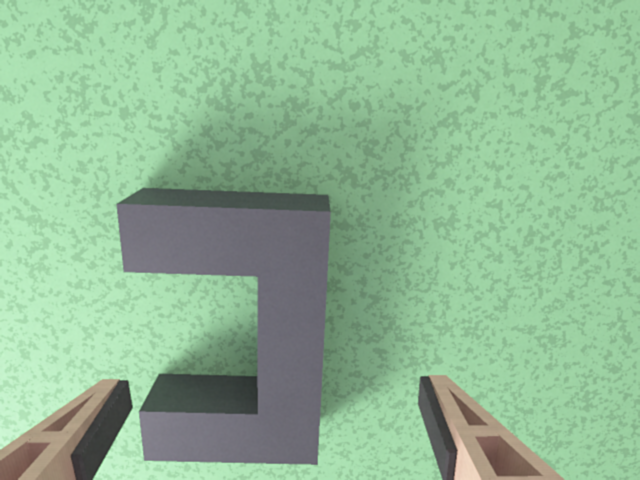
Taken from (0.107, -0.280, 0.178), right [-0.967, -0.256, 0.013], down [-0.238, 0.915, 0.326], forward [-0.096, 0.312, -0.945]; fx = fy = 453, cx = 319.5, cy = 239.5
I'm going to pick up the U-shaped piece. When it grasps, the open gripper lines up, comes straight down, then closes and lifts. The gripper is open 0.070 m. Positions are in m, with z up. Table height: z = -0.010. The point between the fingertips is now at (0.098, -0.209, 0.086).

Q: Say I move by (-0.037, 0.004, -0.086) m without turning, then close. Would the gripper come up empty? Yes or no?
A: Yes

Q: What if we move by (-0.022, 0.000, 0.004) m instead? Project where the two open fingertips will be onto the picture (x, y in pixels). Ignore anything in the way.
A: (217, 423) and (508, 419)
